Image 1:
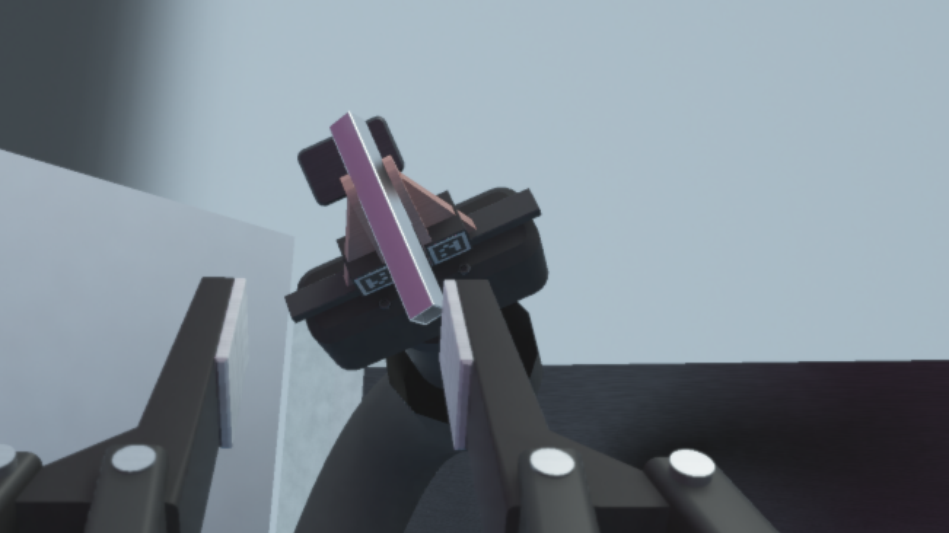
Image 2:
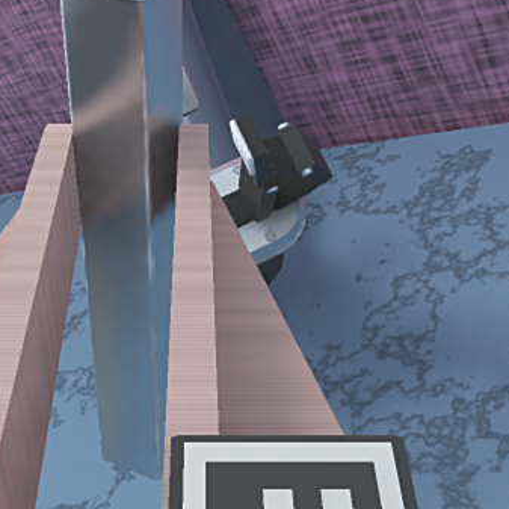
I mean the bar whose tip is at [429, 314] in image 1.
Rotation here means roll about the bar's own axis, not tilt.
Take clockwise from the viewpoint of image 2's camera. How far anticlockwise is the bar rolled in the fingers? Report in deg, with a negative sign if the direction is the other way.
-22
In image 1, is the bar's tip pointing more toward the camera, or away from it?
toward
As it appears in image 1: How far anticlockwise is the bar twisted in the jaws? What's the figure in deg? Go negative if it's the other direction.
+22
